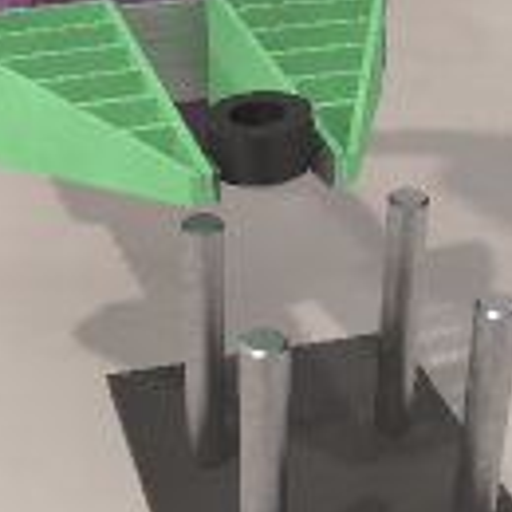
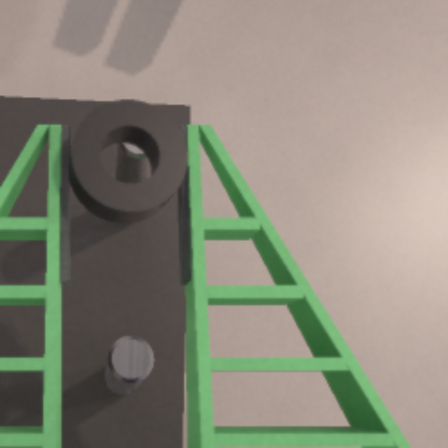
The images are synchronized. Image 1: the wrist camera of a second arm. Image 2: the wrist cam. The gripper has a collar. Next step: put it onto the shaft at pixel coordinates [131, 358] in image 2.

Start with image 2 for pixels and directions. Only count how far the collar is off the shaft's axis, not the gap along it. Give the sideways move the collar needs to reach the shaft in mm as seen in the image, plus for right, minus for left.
+2 mm
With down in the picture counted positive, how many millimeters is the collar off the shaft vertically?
-25 mm
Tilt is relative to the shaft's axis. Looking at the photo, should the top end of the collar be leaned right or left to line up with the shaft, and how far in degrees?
Left, 5.5°
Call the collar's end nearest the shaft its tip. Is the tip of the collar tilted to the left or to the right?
The tip is tilted to the left.
